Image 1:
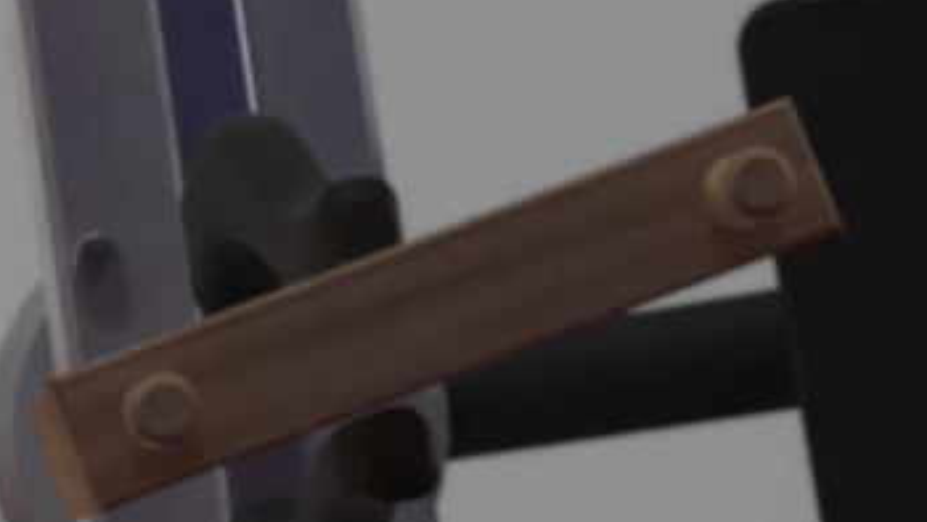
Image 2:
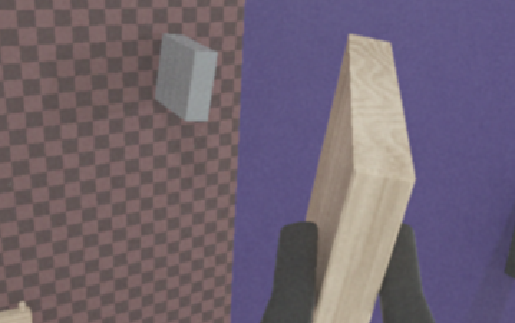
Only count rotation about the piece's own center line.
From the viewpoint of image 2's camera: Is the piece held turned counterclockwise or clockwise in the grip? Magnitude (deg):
Clockwise, 13°
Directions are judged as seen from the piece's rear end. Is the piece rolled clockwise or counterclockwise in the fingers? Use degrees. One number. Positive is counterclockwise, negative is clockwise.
-13
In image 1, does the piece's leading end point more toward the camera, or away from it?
Toward
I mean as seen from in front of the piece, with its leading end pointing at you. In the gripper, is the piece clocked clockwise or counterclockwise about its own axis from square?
Counterclockwise
